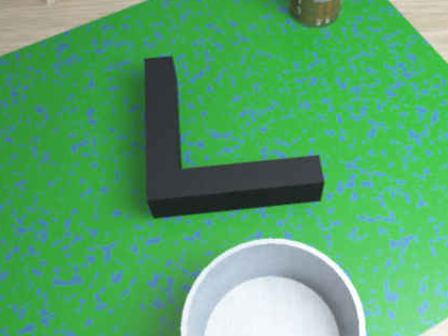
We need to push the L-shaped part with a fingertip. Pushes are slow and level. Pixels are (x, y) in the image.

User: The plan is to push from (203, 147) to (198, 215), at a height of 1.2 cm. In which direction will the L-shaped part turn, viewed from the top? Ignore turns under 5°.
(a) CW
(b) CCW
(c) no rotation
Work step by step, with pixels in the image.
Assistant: In the image, it goes mostly down.
The center of mass is at (201, 156).
The push's line passes through the center of mass.
Pushing down, through the center of mass, slides it with almost no turn.
Answer: c
